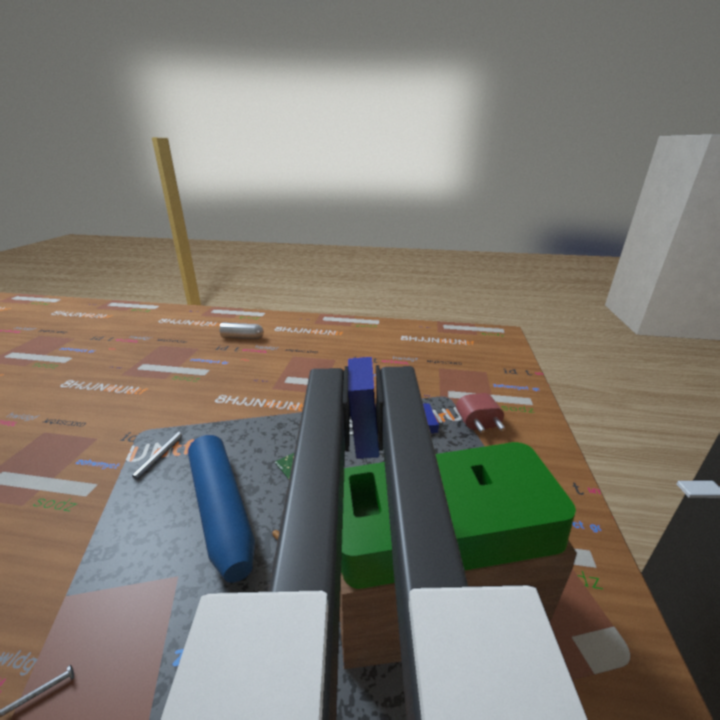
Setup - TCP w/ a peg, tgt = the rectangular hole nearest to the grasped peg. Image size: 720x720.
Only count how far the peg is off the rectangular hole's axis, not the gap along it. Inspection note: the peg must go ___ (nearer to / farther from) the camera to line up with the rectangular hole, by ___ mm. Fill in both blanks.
Farther from, 1.5 mm
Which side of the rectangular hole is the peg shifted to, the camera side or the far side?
The camera side, 1.5 mm.
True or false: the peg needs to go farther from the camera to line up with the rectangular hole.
True
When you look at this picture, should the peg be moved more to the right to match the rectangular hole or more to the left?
left
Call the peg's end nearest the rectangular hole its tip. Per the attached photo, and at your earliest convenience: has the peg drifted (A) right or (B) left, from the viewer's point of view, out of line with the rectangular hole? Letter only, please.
A
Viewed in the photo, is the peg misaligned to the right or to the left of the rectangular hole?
Right
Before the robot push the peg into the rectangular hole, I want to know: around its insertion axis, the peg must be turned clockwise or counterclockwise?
Counterclockwise
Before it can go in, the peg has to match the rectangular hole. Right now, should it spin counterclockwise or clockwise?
counterclockwise
